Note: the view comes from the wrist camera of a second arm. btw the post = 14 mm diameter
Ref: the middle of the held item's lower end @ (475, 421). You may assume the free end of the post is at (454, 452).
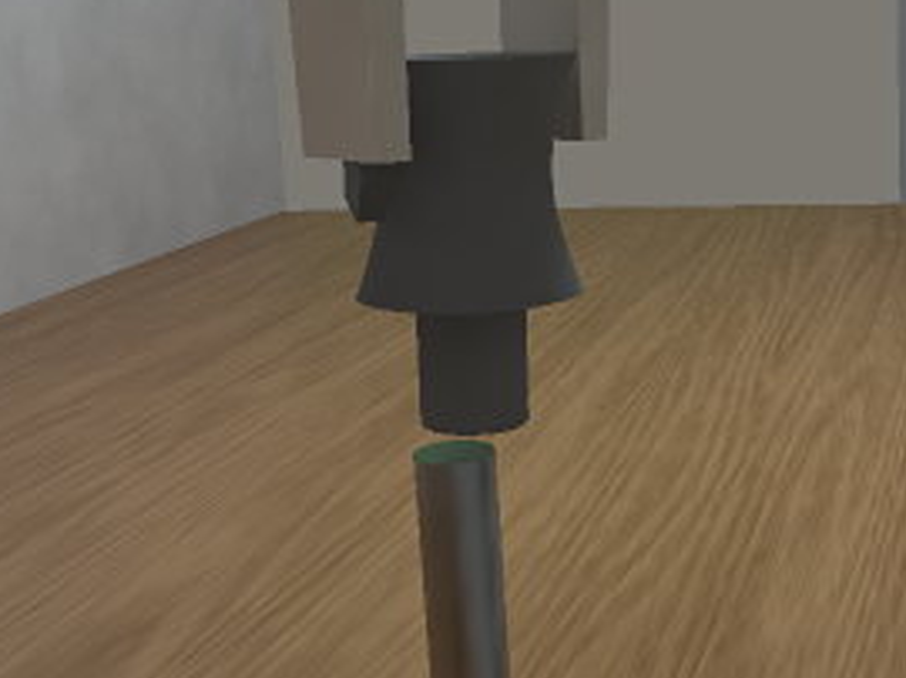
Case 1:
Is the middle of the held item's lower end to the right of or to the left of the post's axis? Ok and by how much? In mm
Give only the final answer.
3.9 mm right
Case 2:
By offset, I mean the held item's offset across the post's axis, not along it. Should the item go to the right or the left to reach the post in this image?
The left
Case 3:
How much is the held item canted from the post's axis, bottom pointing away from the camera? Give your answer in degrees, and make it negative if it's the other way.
-1
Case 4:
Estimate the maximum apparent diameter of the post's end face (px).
82
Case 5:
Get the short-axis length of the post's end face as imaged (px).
25
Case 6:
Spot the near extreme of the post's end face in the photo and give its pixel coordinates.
(455, 464)
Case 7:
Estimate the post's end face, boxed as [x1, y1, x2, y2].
[413, 439, 495, 465]
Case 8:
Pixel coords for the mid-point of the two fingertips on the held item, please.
(461, 147)
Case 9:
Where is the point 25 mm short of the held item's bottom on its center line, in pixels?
(469, 277)
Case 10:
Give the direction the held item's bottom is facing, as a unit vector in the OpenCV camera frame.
[0.03, 0.99, 0.16]
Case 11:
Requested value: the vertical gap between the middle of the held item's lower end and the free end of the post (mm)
4.2
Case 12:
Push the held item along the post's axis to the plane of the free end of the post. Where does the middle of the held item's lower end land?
(476, 445)
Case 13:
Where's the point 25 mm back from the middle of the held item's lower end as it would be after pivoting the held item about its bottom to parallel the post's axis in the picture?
(465, 278)
